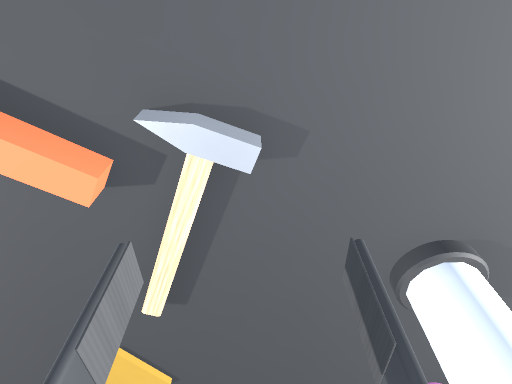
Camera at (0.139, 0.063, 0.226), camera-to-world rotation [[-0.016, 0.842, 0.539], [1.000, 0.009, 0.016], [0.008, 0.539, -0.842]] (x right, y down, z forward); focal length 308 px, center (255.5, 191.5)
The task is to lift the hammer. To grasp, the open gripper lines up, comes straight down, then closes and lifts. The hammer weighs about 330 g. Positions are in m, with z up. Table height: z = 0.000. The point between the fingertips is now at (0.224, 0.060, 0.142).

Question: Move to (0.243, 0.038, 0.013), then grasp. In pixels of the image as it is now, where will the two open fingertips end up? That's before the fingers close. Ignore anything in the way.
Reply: (167, 157) and (271, 155)

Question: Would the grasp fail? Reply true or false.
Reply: false

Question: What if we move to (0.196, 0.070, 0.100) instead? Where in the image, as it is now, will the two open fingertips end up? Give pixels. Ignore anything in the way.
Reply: (178, 149) and (356, 146)

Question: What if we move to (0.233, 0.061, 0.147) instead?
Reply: (141, 290) and (349, 286)

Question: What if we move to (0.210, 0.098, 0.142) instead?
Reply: (238, 235) and (459, 231)

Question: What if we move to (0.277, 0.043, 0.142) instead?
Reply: (124, 343) and (291, 340)
